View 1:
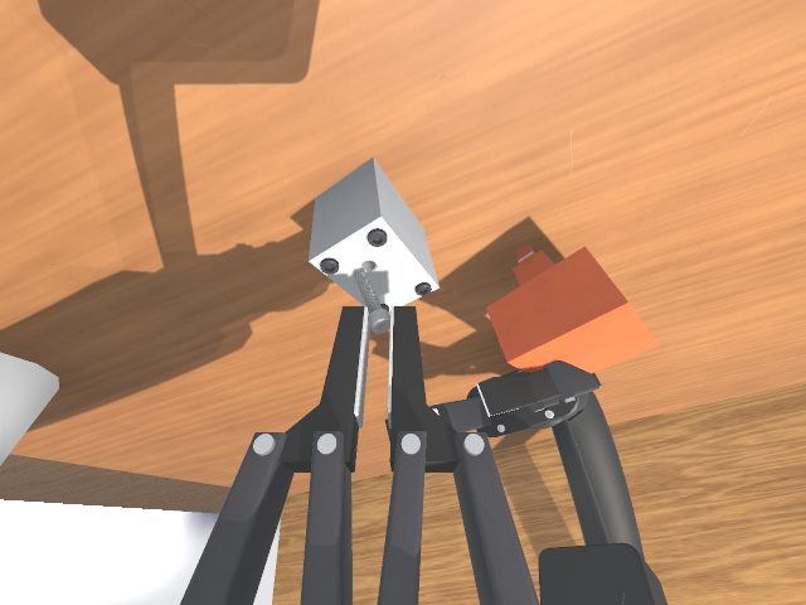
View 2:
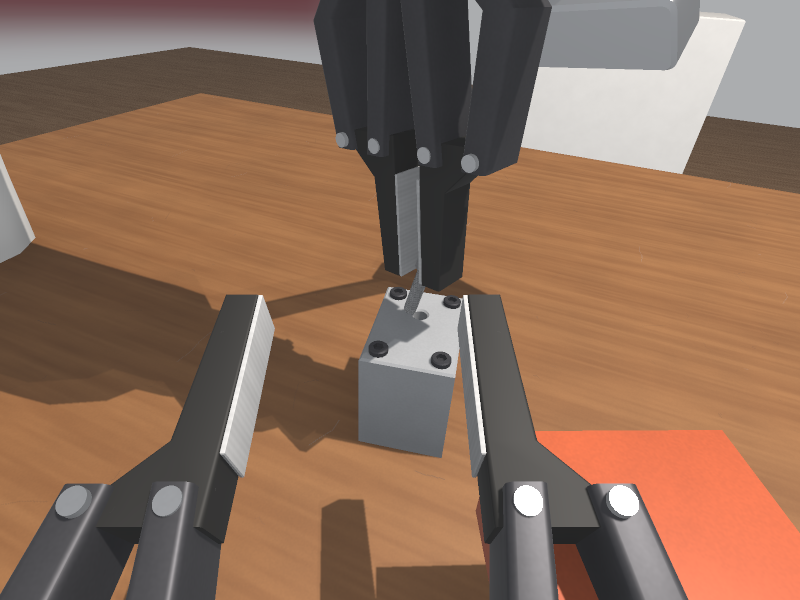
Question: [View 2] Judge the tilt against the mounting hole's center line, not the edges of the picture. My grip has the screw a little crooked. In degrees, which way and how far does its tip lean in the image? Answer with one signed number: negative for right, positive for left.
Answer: 12°

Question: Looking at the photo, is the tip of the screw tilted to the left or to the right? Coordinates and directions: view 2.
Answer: To the left.

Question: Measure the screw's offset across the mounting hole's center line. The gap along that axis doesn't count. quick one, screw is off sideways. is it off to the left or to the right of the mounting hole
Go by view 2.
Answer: to the left

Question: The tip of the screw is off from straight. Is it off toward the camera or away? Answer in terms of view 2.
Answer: away

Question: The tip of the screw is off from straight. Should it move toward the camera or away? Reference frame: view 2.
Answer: toward

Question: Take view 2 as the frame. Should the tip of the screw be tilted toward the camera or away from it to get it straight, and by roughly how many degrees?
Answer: Toward the camera, 8°
